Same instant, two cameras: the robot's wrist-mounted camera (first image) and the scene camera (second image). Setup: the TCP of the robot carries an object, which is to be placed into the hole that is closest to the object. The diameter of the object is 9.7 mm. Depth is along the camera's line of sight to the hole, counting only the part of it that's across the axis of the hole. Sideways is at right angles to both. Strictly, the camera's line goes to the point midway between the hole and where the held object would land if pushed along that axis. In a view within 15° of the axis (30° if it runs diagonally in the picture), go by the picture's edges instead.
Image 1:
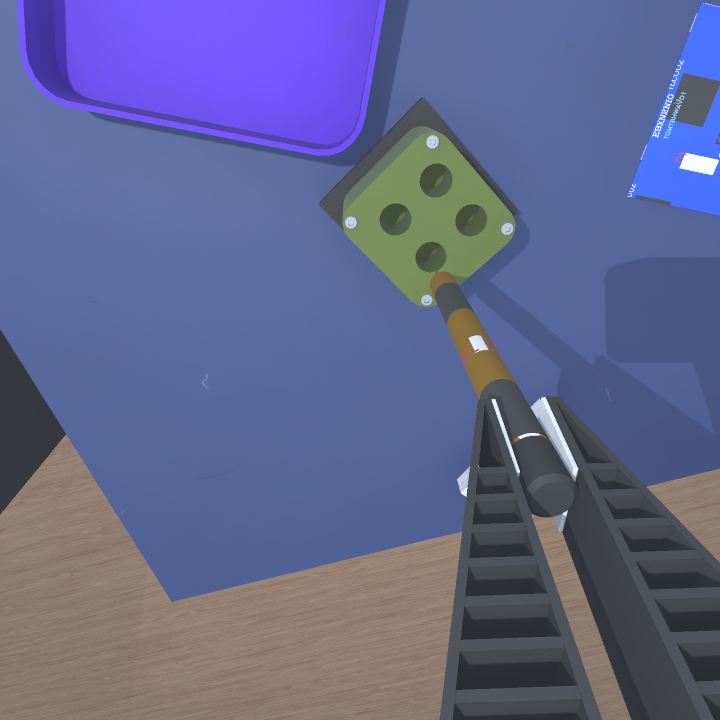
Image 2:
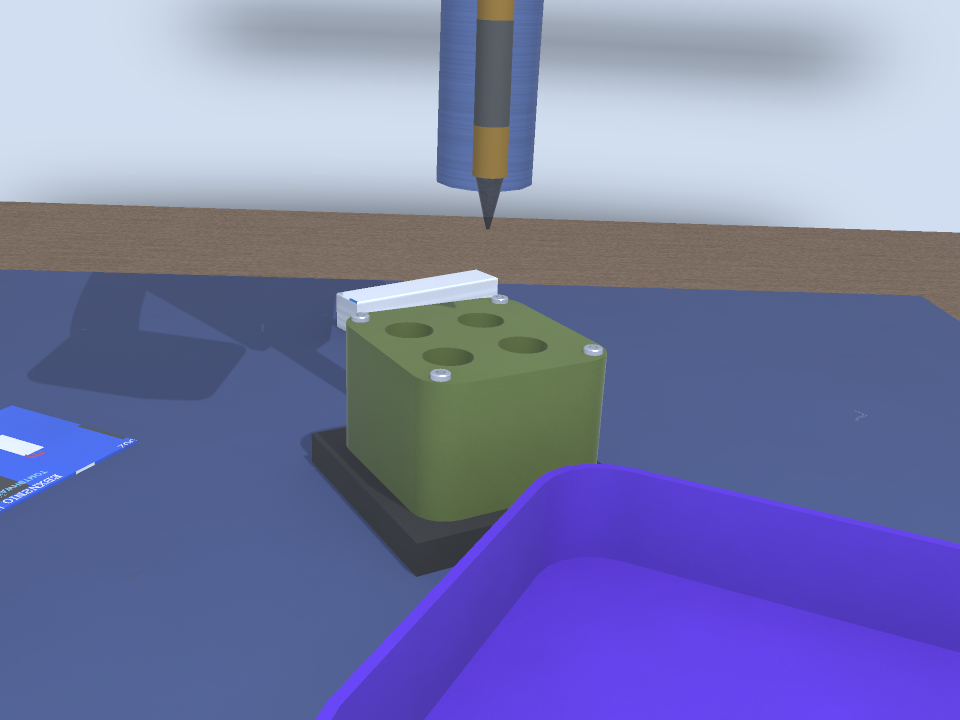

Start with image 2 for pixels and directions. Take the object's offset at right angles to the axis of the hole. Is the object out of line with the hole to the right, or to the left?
right

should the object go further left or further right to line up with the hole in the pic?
further left

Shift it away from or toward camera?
Away
